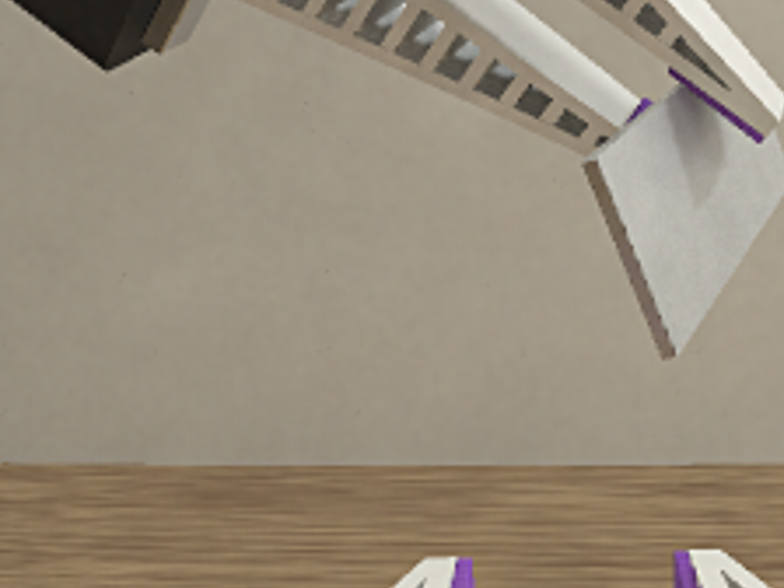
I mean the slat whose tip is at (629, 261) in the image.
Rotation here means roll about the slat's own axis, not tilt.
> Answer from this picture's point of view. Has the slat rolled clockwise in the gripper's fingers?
Yes
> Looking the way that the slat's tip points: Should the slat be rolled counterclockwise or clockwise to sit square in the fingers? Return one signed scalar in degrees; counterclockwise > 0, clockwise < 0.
-30
